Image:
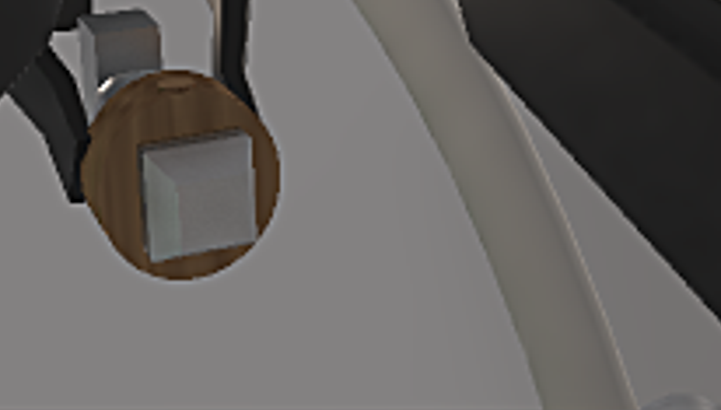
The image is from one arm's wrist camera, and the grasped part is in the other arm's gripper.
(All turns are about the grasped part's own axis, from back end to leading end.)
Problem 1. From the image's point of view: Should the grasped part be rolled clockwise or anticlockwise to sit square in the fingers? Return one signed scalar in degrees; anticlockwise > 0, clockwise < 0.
-6.5

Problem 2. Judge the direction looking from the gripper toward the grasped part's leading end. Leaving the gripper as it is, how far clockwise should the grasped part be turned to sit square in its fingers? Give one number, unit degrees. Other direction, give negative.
-6.5
